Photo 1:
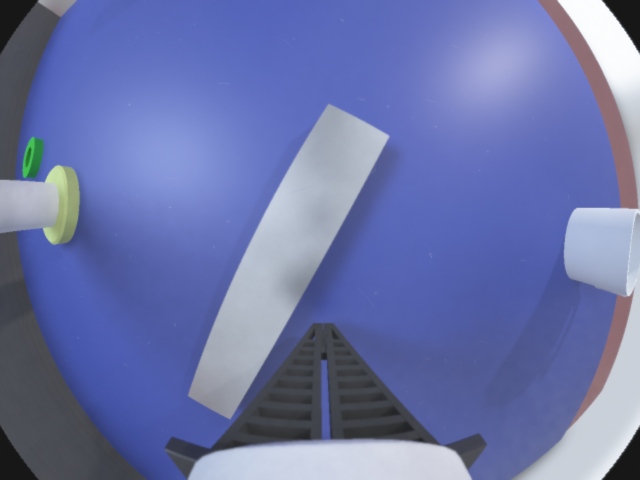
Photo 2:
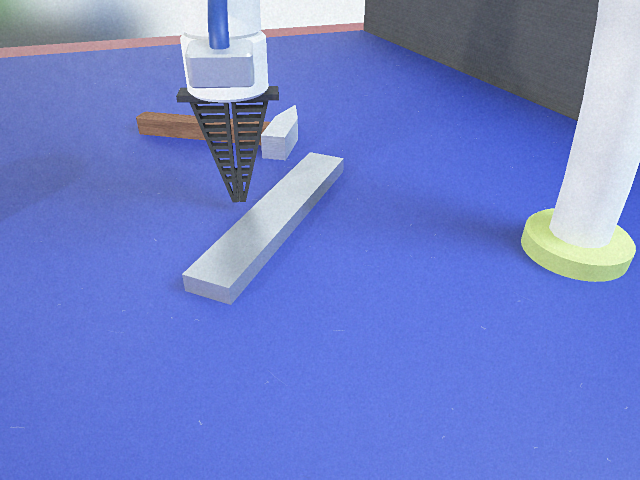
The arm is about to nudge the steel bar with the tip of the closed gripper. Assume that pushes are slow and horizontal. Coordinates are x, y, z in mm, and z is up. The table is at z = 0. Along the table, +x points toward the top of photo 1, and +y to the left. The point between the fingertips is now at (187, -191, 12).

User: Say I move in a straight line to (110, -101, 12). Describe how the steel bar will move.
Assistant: It slides, and turns clockwise by about 10° (seen from above).

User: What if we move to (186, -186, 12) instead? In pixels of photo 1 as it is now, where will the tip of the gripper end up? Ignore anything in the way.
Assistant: (315, 327)

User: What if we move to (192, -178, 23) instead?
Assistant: (300, 327)
